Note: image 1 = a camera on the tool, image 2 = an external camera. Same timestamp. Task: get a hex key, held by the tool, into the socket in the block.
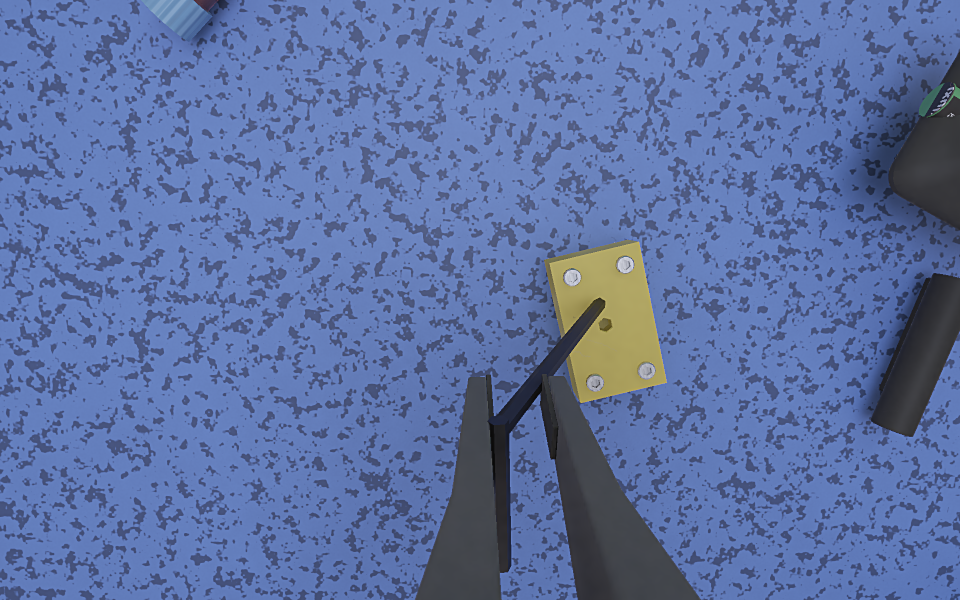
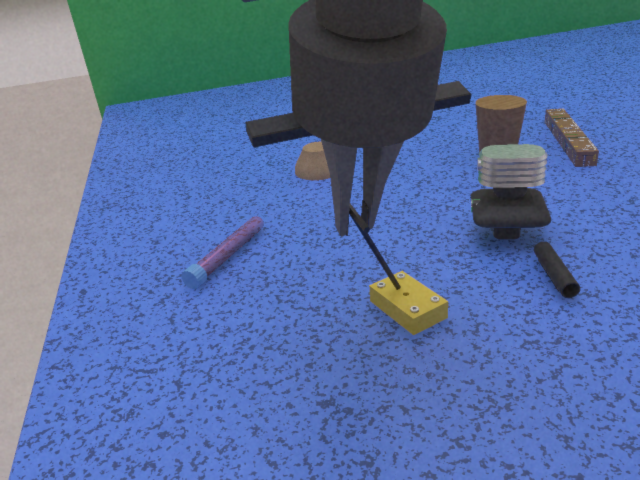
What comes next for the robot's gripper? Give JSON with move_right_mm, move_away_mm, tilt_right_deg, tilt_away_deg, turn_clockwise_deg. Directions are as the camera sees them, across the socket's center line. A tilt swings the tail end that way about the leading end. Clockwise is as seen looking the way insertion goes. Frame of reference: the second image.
{"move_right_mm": 4.6, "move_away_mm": -5.2, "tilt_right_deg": 19, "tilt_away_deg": 18, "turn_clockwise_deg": -13}
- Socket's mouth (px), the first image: [605, 325]
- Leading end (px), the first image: [599, 303]
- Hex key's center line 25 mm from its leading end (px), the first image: [578, 330]
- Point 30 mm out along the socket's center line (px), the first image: [633, 348]
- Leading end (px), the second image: [398, 287]
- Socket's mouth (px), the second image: [406, 293]
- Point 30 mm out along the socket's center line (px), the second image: [404, 252]
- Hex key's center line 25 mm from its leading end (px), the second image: [383, 263]
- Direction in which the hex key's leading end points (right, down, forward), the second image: [0.44, 0.62, 0.65]
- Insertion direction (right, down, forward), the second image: [0.10, 0.86, 0.49]
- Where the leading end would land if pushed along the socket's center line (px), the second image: [398, 289]
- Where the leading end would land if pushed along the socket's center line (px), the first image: [599, 302]

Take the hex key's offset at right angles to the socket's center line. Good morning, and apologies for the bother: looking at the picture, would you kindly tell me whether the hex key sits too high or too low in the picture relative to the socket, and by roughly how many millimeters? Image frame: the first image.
Too high, by 6.6 mm
